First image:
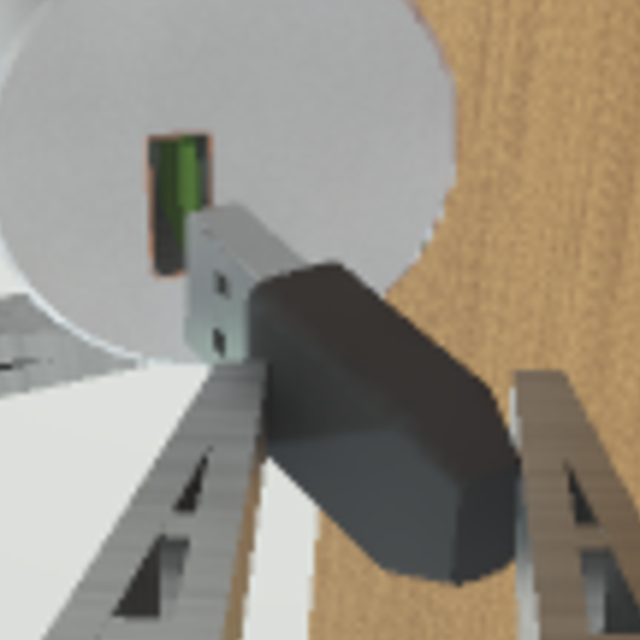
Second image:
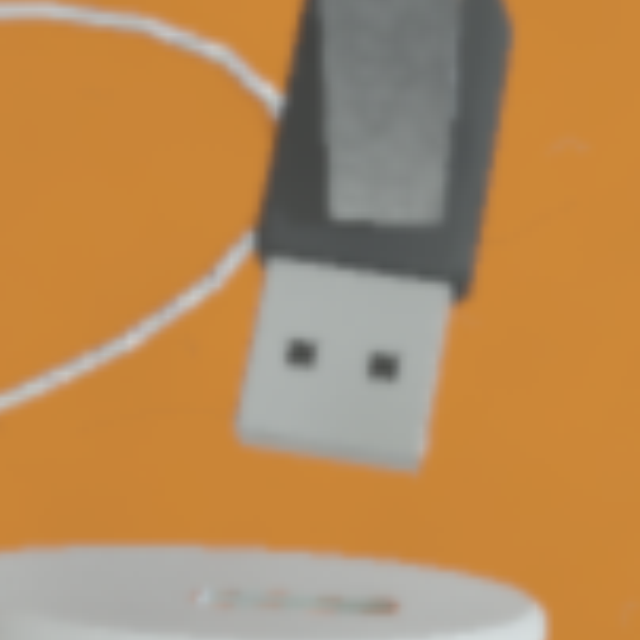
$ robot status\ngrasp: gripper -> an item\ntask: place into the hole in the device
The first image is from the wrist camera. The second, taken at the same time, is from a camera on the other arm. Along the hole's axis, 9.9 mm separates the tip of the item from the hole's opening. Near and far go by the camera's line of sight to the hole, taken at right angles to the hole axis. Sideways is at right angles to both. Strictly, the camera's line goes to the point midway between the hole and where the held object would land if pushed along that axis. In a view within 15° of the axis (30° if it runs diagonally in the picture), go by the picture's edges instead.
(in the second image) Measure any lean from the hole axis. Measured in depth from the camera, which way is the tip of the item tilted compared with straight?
Toward the camera

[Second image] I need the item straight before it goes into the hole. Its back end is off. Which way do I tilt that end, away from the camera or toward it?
Toward the camera.

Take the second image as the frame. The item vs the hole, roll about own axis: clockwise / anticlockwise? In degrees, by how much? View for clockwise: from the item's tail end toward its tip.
1° clockwise
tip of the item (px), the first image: [210, 272]
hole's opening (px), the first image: [181, 205]
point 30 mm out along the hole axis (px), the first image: [261, 375]
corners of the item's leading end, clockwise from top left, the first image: [186, 211], [239, 199], [234, 329], [183, 343]
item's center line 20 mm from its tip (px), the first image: [350, 402]
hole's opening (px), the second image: [295, 602]
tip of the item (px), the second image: [327, 452]
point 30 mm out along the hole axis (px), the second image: [320, 141]
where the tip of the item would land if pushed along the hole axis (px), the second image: [319, 602]
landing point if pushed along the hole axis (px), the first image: [187, 221]
